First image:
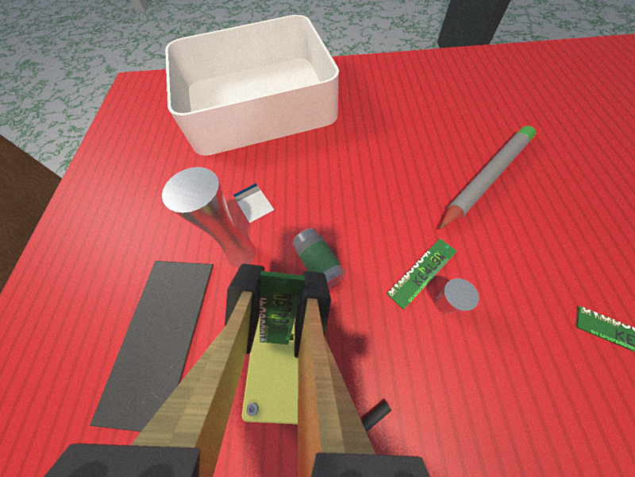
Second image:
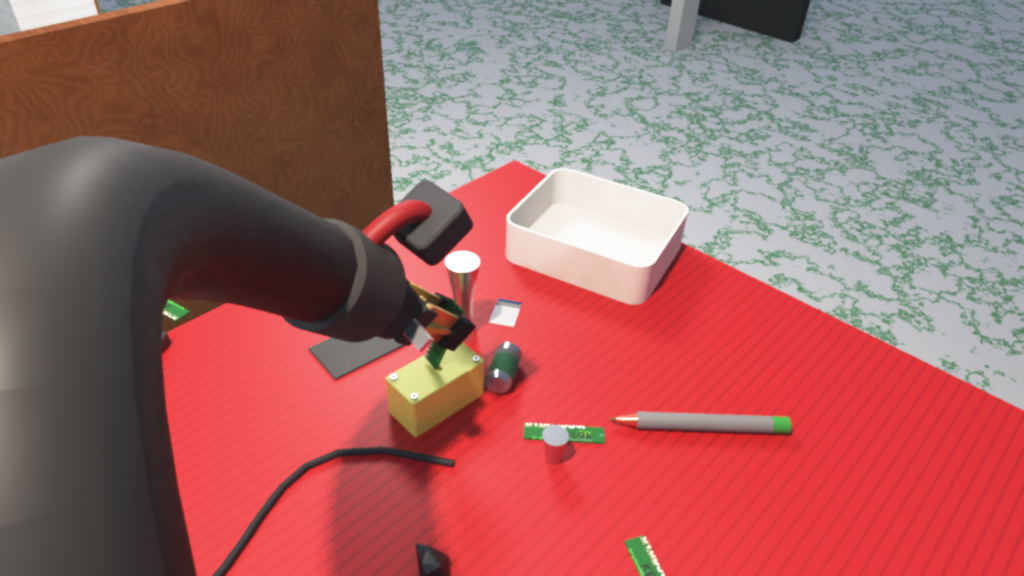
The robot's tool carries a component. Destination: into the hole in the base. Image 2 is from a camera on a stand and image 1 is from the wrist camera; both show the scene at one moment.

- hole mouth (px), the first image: (278, 336)
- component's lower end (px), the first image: (274, 341)
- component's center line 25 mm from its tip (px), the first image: (276, 322)
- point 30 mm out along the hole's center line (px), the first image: (266, 329)
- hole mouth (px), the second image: (435, 364)
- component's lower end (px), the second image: (430, 363)
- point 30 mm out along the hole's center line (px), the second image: (433, 337)
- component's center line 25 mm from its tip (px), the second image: (440, 341)
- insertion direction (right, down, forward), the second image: [-0.03, 0.78, 0.63]
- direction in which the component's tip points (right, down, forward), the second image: [-0.36, 0.74, 0.57]
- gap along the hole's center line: 2 mm
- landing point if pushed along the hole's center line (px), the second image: (430, 364)
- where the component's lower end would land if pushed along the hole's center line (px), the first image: (275, 342)
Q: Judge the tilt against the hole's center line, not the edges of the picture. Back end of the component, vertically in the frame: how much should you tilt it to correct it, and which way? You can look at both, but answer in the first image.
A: 15°, down
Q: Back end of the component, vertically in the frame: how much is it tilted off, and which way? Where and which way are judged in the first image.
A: 15°, up
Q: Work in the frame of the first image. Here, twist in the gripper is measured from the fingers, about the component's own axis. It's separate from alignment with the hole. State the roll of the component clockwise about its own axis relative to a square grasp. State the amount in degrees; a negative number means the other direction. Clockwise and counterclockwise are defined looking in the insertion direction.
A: 0
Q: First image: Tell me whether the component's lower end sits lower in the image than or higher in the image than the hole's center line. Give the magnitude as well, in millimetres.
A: 3 mm lower
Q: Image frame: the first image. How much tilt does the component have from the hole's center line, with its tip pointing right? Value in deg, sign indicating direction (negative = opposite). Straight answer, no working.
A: -13
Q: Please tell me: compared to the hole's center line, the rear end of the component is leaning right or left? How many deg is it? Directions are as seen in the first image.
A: 13 degrees right
